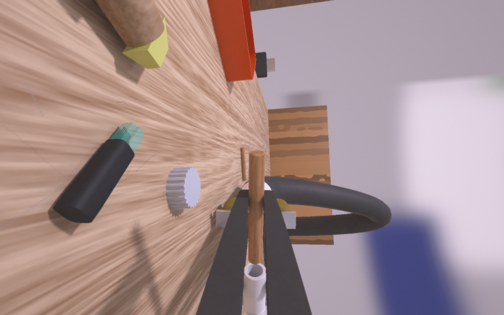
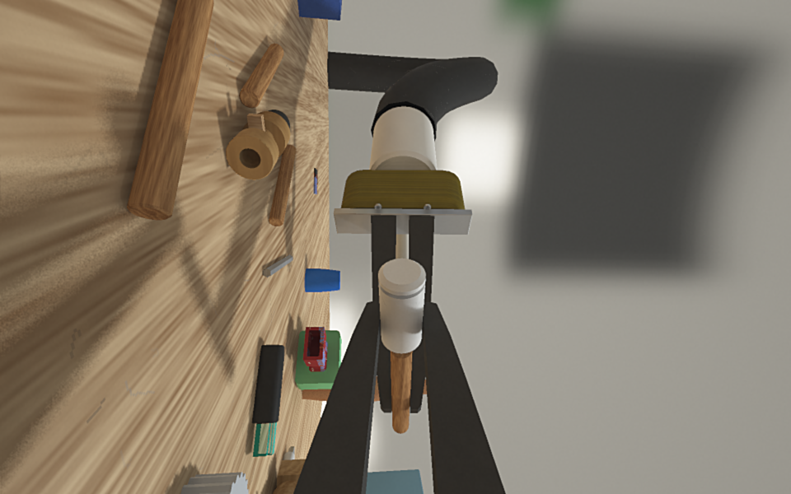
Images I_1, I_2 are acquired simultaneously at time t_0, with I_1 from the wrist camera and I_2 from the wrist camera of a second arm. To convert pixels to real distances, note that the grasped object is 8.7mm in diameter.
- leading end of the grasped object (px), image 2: [401, 348]
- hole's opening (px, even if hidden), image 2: [401, 336]
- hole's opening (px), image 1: [254, 270]
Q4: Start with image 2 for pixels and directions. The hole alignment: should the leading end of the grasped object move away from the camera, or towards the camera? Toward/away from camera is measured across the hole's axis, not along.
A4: towards
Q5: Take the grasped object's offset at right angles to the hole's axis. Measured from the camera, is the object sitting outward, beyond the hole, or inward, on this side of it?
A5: Outward
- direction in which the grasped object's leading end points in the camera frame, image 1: [-0.01, 0.95, 0.31]
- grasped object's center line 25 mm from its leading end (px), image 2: [401, 380]
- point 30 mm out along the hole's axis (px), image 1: [255, 231]
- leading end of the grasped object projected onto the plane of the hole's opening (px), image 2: [401, 332]
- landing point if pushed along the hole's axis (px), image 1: [254, 272]
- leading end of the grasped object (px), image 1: [255, 259]
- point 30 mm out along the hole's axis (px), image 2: [400, 378]
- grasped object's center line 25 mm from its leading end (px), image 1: [255, 225]
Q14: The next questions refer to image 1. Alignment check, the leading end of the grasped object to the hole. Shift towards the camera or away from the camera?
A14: away
